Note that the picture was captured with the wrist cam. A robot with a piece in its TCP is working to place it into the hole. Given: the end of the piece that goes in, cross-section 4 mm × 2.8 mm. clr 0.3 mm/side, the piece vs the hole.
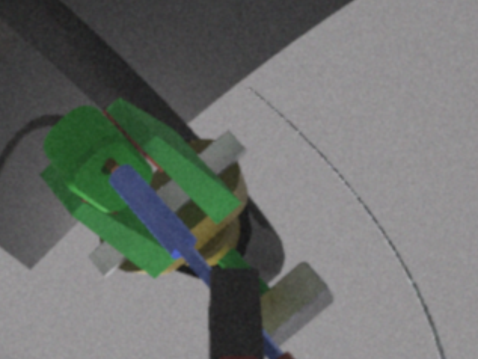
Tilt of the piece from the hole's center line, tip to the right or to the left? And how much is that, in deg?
2° left

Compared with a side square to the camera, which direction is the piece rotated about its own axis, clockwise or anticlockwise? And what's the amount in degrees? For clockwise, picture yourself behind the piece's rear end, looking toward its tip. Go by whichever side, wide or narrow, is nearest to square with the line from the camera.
Can't tell exactly from this view: probably between 2° anticlockwise and 39° anticlockwise. A closer look or another angle would help.

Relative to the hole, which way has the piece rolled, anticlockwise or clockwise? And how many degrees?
Unclear from this view: somewhere between 4° clockwise and 33° anticlockwise. I'd look again from closer, or from another side.

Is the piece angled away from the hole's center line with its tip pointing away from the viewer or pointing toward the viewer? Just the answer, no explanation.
Toward

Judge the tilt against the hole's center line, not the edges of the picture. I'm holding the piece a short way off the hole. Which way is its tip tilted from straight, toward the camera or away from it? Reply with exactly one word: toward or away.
toward

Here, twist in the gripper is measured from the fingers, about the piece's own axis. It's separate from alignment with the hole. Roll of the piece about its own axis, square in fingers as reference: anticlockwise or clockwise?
Anticlockwise

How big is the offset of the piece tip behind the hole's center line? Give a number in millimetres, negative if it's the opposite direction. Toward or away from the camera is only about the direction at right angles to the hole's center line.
-2.7

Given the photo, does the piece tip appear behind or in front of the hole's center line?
In front

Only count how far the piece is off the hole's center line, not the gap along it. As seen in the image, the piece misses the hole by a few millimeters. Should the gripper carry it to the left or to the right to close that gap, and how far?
To the left, 1.6 mm

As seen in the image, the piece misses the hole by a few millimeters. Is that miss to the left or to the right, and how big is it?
To the right, 1.6 mm
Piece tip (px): (109, 162)
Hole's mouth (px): (107, 169)
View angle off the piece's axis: 52°
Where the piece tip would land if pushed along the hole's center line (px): (108, 160)
